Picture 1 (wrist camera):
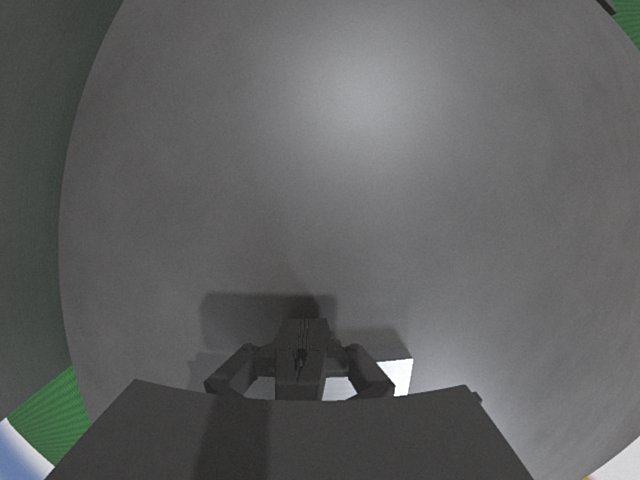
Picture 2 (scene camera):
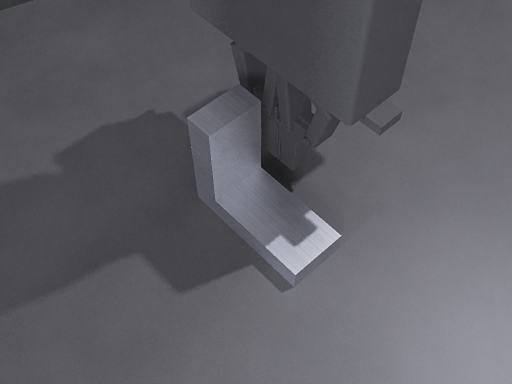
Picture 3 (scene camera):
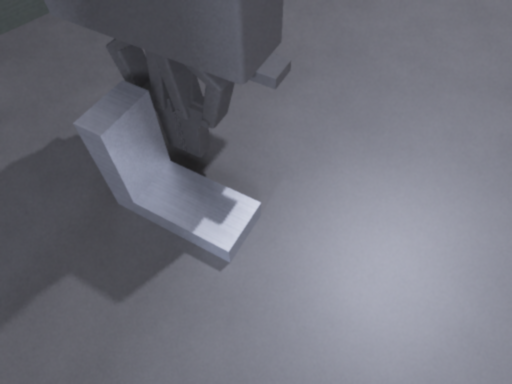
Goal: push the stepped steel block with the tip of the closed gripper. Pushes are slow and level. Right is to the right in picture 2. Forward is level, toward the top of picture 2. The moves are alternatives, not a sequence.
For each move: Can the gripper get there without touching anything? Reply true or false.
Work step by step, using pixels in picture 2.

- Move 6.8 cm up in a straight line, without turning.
Path of the gripper's tip: (283, 153) to (288, 58)
Height above the table: 0.4 cm to 7.2 cm
Nothing is in the way.
Answer: true

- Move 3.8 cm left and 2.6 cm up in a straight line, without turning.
Path of the gripper's tip: (283, 153) to (210, 121)
Height above the table: 0.4 cm to 3.0 cm
After 1.9 cm, a finger hits the stepped steel block at (248, 105).
Answer: false

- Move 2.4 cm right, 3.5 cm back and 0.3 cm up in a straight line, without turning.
Path of the gripper's tip: (283, 153) to (334, 203)
Height above the table: 0.4 cm to 0.8 cm
Nothing is in the way.
Answer: true

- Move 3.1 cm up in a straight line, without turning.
Path of the gripper's tip: (283, 153) to (285, 114)
Height above the table: 0.4 cm to 3.5 cm
Nothing is in the way.
Answer: true
